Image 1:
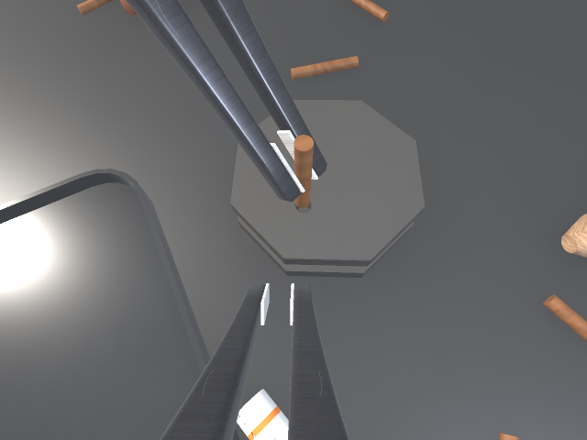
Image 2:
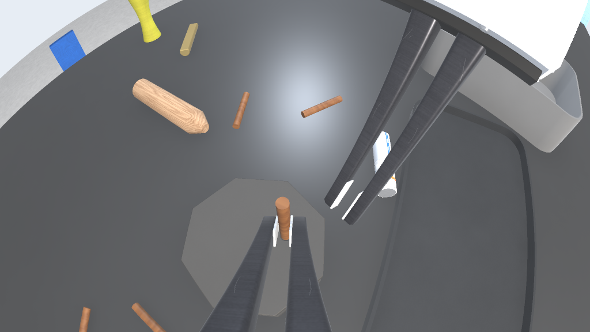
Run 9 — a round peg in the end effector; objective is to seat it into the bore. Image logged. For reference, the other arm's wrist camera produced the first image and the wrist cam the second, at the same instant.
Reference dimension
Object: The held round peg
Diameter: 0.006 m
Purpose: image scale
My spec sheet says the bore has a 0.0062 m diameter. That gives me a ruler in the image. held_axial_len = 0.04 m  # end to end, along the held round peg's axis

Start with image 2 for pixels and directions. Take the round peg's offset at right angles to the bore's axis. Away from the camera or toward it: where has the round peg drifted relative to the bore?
Toward it

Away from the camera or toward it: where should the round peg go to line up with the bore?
Away from it
